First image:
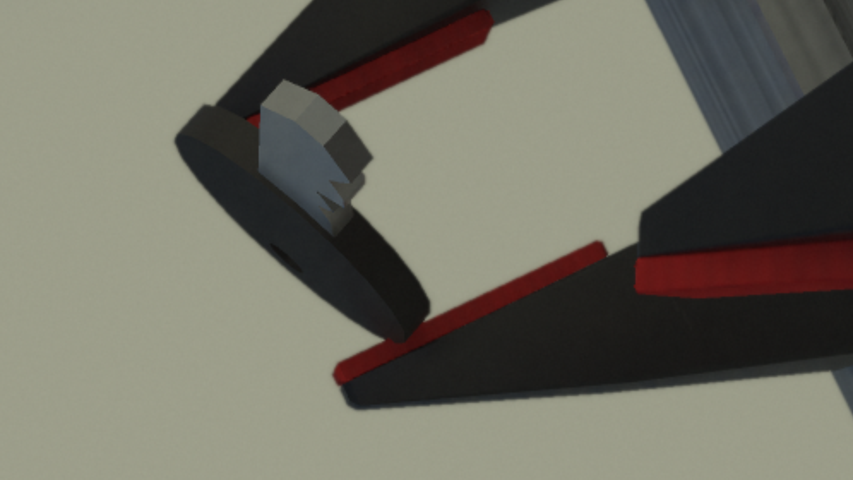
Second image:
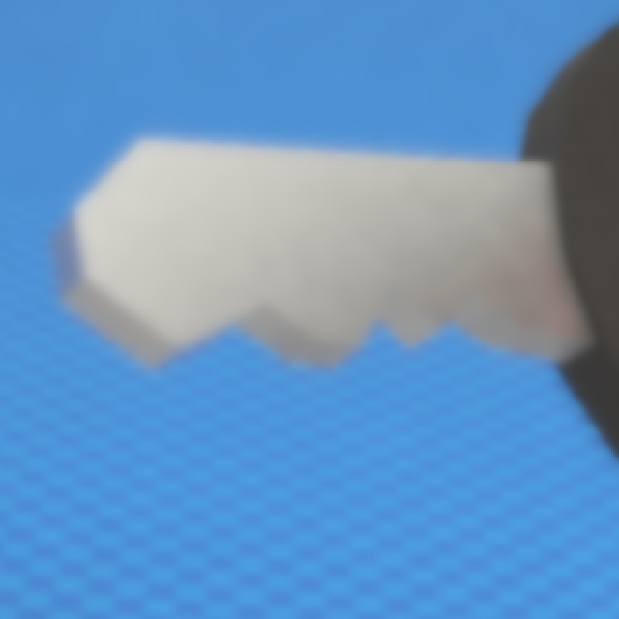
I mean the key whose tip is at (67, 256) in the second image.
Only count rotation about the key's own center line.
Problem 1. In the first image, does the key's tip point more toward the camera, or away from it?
Toward
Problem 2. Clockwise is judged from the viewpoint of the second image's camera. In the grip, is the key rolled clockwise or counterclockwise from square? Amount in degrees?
23° counterclockwise
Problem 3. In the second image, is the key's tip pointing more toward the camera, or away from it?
Toward
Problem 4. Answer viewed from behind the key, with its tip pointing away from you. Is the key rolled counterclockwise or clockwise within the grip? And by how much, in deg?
23° clockwise
